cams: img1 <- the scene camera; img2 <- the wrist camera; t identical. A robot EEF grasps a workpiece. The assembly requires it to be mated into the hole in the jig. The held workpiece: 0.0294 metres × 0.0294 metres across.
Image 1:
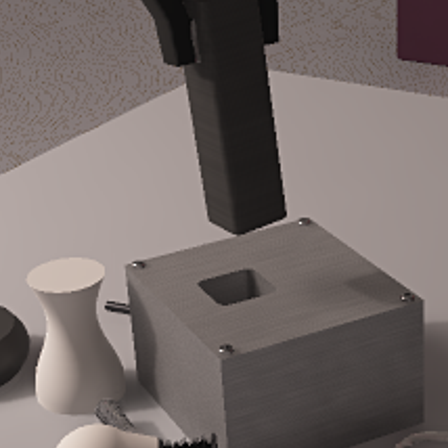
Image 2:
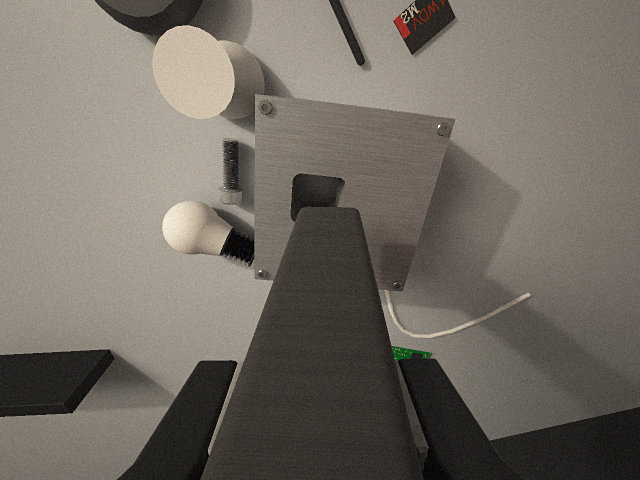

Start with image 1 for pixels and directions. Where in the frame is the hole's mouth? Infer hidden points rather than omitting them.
(236, 286)

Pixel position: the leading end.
(247, 217)

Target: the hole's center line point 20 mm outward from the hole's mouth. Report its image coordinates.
(234, 249)

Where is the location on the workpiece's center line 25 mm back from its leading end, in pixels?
(240, 168)

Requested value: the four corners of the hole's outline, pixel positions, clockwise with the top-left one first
(194, 282), (251, 267), (280, 290), (221, 307)

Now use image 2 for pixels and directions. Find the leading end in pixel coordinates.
(328, 235)

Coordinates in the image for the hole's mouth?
(317, 201)

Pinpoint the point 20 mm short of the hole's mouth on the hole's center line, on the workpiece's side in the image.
(317, 213)

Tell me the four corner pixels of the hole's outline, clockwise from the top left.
(293, 172), (346, 178), (339, 227), (289, 222)

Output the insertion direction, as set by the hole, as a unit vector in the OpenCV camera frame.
[-0.01, -0.46, 0.89]

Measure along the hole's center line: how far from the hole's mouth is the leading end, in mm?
36 mm

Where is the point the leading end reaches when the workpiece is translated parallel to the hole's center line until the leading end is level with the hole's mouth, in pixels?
(326, 209)

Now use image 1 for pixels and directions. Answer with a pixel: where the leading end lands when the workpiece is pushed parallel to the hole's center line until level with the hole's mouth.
(252, 287)

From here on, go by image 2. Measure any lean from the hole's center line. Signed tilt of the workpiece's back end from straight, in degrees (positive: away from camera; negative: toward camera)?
-2.4°

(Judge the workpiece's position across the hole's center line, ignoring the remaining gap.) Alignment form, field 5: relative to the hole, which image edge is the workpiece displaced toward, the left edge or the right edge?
Right edge

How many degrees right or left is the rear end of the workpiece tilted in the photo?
3.5° left.

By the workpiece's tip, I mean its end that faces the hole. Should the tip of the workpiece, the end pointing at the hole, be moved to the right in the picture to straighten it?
No

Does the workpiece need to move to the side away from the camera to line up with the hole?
No

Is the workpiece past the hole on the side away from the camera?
Yes

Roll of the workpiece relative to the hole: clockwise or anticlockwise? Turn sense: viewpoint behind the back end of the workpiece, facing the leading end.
anticlockwise

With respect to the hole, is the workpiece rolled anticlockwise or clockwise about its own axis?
anticlockwise
